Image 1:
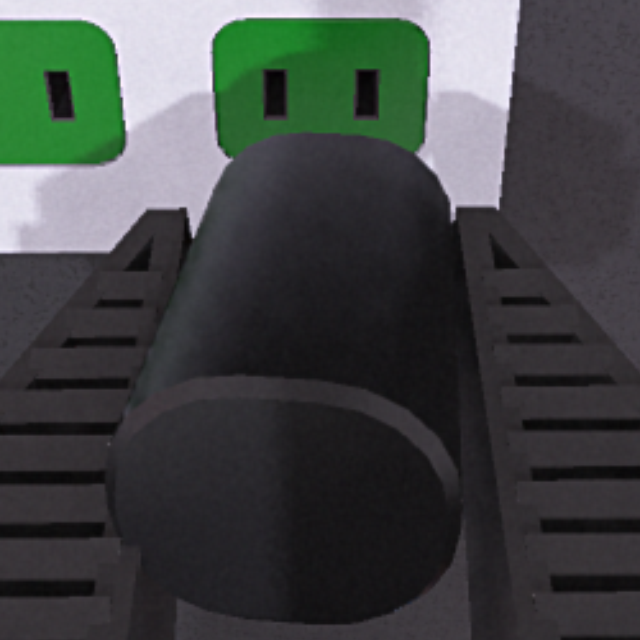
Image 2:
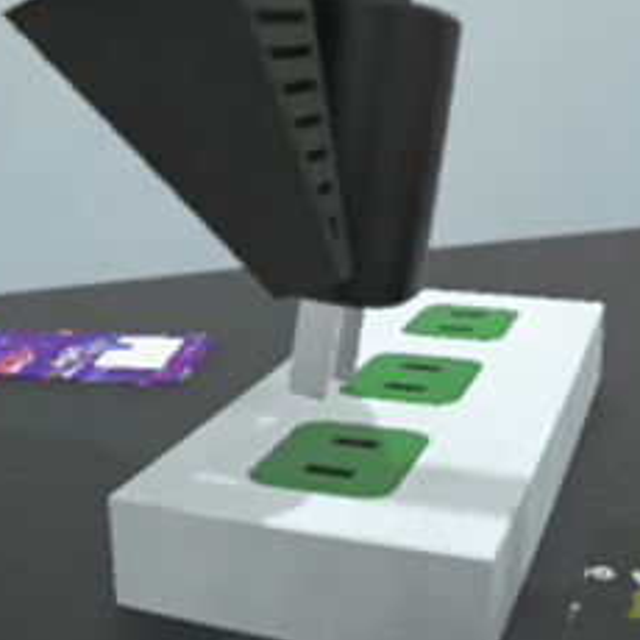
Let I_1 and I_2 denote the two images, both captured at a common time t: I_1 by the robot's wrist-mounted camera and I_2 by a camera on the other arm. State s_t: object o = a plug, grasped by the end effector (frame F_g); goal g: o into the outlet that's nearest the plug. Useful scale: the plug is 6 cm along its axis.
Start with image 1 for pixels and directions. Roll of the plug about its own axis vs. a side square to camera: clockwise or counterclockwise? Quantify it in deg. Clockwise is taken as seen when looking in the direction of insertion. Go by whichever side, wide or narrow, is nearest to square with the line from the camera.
counterclockwise, 8°

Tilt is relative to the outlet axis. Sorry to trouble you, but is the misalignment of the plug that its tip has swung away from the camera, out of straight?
Yes

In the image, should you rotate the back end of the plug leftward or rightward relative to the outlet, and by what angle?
Rightward, 6°

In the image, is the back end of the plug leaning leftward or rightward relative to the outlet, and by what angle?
Leftward, 6°

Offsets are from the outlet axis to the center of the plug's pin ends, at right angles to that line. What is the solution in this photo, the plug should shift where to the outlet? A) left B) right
A

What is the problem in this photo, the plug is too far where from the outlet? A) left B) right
B

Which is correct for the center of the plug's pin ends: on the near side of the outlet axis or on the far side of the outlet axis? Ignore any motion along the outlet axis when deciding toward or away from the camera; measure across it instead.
far side

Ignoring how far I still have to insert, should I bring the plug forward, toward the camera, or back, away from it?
I should bring it forward.

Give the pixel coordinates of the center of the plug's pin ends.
[342, 161]

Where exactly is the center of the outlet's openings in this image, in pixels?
[321, 95]

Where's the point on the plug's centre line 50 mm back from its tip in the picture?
[295, 427]

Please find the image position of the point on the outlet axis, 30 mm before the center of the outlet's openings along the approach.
[321, 232]

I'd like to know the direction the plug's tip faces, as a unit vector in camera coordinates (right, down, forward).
[0.09, -0.37, 0.92]

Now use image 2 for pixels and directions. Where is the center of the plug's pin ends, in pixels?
[321, 387]

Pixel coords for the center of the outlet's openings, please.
[342, 456]

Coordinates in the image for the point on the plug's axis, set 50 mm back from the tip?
[370, 68]

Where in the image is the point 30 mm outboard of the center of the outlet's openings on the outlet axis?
[341, 275]

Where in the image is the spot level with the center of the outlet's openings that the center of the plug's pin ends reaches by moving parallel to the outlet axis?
[322, 460]

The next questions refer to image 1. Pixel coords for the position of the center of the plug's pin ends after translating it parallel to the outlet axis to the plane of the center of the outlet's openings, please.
[340, 110]
